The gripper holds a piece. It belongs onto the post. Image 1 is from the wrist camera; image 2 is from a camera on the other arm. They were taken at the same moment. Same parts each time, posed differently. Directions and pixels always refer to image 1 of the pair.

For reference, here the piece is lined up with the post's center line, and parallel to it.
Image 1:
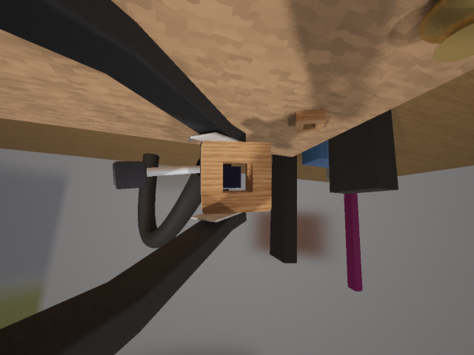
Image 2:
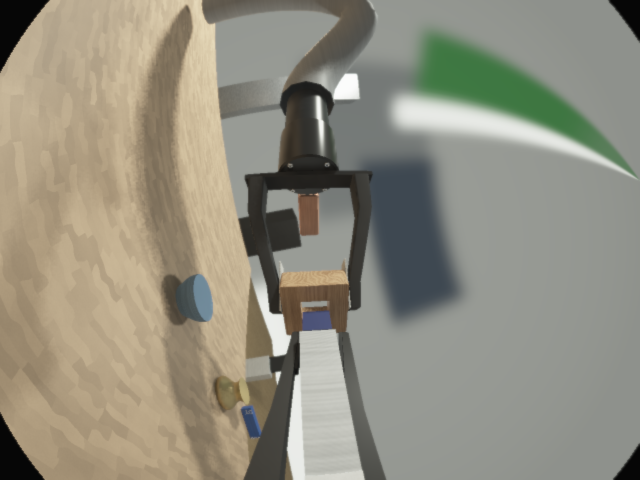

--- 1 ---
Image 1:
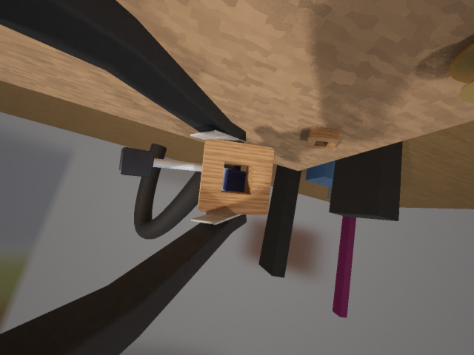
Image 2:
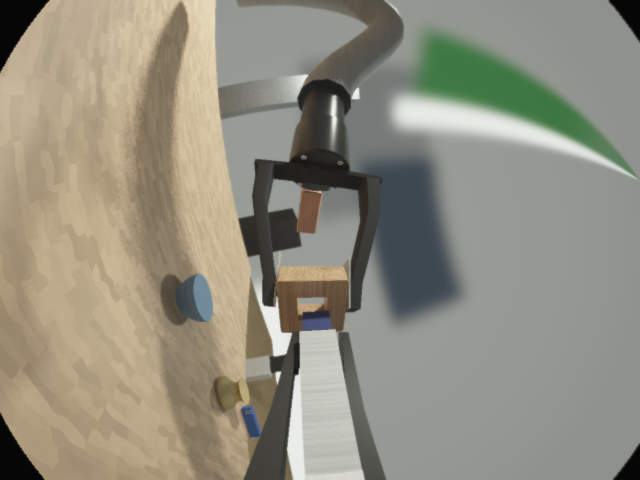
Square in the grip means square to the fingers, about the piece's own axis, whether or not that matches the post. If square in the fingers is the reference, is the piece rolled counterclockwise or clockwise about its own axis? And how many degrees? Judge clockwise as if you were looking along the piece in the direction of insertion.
clockwise, 7°

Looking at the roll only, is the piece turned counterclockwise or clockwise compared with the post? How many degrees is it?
counterclockwise, 3°

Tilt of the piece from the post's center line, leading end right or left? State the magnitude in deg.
left, 1°

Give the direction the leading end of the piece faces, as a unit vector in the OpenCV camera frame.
[-0.22, 0.00, 0.98]
